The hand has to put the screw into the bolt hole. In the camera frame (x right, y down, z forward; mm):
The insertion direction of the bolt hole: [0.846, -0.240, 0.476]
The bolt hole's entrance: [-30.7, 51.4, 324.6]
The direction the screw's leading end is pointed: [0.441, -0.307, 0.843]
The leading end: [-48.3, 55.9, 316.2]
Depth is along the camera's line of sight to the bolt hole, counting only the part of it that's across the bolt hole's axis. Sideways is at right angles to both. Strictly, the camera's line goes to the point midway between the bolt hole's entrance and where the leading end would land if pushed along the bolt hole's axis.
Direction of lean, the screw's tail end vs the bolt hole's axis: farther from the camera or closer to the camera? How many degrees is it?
29 degrees closer
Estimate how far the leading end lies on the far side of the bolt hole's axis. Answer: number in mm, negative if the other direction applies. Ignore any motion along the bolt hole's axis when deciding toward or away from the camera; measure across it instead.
+1.2
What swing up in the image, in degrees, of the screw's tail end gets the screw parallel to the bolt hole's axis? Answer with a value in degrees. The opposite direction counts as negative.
+14
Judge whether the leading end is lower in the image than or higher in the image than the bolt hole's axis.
Higher
